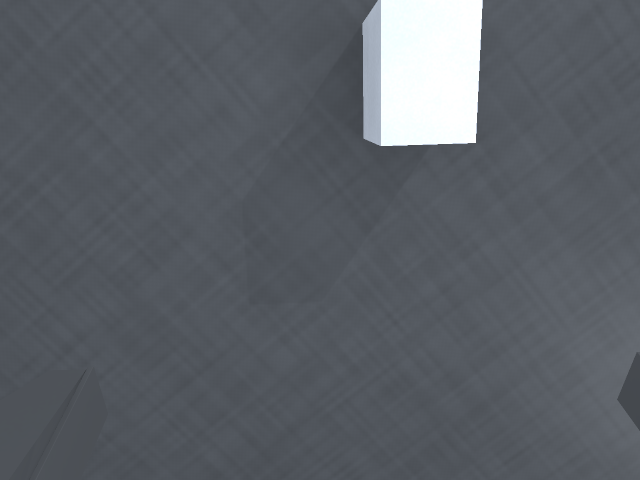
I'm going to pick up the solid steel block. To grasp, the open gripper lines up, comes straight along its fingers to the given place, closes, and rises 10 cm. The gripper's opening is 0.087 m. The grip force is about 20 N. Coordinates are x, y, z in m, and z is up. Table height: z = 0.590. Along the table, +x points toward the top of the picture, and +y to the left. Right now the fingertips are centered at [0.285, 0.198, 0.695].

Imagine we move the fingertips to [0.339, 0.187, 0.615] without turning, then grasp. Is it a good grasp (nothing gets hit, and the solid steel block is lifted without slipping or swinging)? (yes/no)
yes
